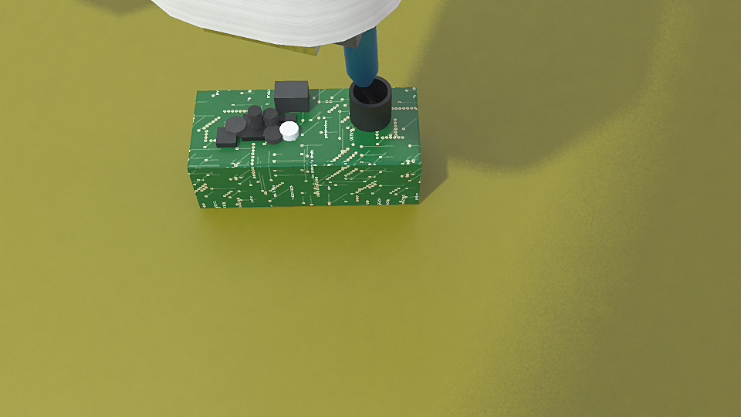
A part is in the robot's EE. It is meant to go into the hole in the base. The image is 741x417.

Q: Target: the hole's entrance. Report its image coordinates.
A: (370,91)
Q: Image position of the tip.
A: (363,79)
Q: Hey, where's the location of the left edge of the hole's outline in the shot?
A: (353,91)
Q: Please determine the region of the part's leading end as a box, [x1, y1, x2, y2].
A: [354, 72, 372, 87]
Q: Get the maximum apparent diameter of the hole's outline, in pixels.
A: 35 px
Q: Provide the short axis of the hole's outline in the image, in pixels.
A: 26 px
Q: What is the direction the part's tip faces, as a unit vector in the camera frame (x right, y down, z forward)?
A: [0.04, 0.43, 0.90]
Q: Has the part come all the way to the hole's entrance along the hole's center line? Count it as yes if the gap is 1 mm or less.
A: Yes
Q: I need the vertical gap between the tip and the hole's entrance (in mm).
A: 0.8 mm
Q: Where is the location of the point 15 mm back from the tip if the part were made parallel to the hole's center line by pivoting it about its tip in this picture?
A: (362,44)
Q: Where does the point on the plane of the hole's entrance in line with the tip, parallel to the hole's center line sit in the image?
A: (363,81)
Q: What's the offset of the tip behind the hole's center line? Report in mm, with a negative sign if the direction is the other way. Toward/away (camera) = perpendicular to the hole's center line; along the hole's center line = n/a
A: 4.0
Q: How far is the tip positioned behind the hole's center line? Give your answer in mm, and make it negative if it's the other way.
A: 4.0
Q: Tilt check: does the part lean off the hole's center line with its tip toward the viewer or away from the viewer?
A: Away
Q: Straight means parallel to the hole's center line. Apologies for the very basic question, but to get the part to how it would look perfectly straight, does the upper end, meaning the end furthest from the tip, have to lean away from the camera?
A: Yes
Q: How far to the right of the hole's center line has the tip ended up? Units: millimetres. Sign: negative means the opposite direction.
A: -2.1
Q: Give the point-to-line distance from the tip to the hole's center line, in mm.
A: 4.5 mm
